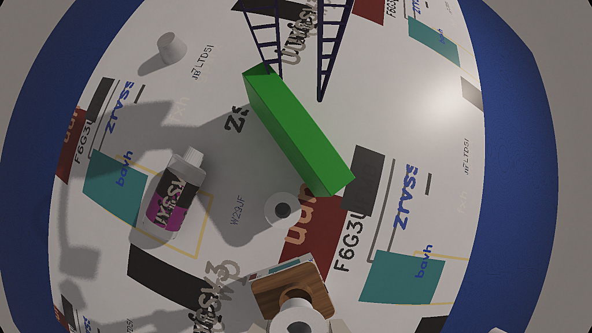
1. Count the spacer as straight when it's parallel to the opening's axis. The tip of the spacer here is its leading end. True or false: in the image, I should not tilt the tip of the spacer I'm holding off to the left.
True
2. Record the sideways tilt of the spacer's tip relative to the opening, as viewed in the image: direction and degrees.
Left, 2°
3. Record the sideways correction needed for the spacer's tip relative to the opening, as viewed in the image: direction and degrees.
Right, 2°
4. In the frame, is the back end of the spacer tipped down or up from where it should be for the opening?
down
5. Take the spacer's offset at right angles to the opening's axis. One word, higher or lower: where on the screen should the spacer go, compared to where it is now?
higher
